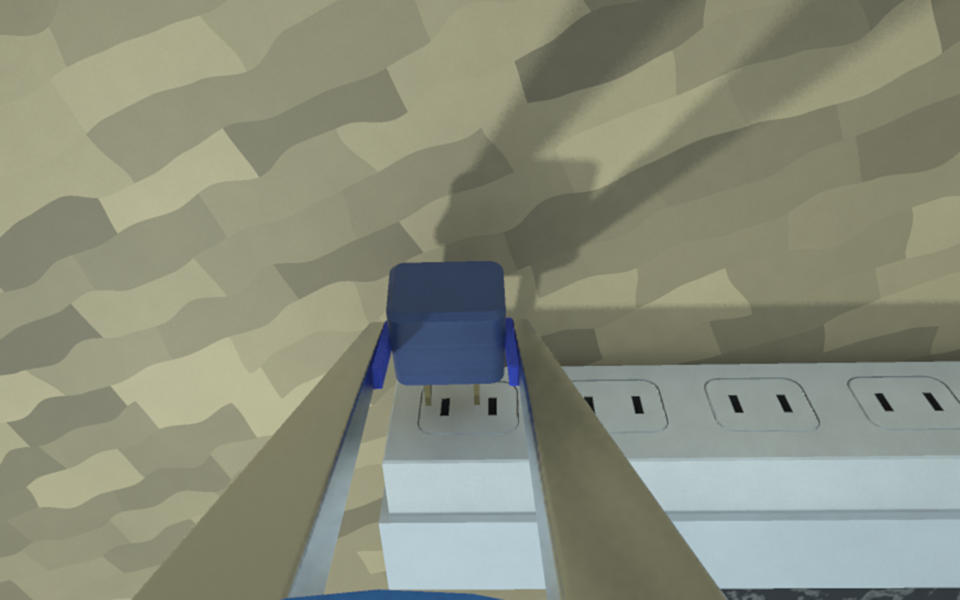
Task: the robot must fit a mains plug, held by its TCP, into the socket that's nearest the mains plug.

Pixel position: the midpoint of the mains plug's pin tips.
(452, 396)
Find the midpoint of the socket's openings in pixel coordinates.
(468, 406)
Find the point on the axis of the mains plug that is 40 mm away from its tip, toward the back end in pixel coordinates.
(446, 292)
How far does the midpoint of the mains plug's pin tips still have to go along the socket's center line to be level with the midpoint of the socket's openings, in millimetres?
3.5 mm
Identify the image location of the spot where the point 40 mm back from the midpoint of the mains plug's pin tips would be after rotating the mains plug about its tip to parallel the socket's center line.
(444, 267)
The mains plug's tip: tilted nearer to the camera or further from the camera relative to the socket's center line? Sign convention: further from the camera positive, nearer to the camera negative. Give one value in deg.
13
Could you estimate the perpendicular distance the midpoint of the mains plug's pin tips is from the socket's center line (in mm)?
4.1 mm
